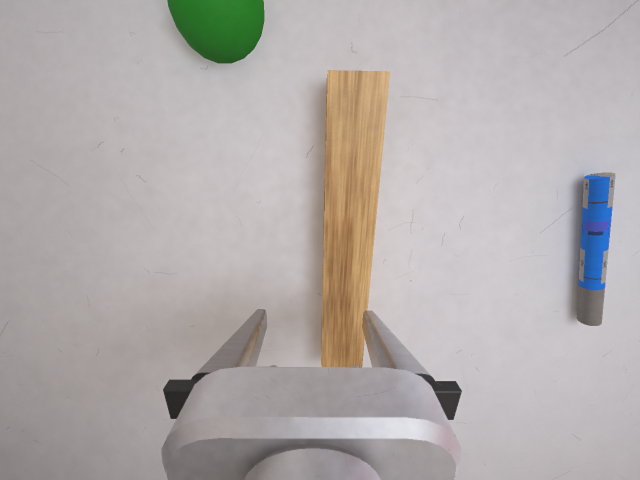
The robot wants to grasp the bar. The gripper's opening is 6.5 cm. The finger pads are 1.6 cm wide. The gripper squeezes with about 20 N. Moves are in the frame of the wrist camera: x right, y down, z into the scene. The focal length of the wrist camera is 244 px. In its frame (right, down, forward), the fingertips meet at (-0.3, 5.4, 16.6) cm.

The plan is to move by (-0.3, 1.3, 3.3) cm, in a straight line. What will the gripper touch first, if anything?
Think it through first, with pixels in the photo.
Path of the gripper's tip: (314, 318) to (311, 322)
Height above the table: 6.1 cm to 3.4 cm
Nothing is in the way.
Answer: Nothing

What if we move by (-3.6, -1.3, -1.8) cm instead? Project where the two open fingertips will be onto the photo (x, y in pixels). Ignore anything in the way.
(201, 307) and (308, 308)

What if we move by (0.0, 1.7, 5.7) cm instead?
(280, 317) and (351, 318)

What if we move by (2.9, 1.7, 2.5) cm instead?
(310, 330) and (393, 331)

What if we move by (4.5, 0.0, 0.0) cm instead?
(333, 318) and (429, 319)
